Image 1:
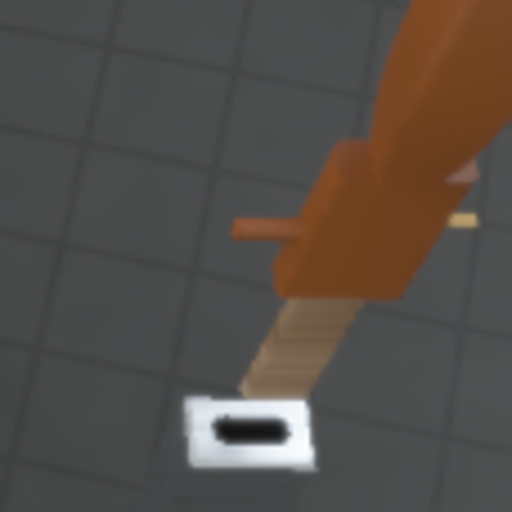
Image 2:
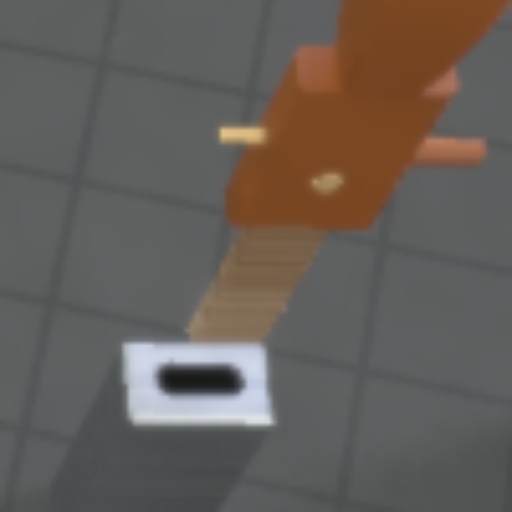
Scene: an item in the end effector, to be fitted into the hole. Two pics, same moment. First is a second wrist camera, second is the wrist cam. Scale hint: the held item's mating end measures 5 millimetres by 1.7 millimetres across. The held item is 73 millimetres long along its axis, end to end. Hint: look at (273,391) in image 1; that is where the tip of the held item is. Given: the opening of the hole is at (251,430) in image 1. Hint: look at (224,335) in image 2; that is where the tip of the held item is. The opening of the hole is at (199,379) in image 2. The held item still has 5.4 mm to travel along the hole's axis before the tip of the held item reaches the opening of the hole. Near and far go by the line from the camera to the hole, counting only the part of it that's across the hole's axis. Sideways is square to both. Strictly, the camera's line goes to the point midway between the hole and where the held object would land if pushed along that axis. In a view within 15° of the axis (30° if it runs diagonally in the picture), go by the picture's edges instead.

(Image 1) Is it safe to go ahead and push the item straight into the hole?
Yes. It's lined up and straight, so slide it straight in.

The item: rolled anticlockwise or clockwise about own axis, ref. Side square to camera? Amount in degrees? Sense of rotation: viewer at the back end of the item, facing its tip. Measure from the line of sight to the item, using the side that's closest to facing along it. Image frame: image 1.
Anticlockwise, 29.1°
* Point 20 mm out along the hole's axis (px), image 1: (341,274)
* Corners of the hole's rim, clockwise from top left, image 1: (214,417), (285,419), (288,442), (216,441)
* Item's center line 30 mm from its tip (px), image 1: (426,124)
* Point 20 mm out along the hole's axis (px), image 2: (302,200)
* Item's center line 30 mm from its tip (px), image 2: (400,28)
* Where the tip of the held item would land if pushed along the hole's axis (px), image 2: (199,379)
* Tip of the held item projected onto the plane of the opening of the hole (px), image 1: (251,430)
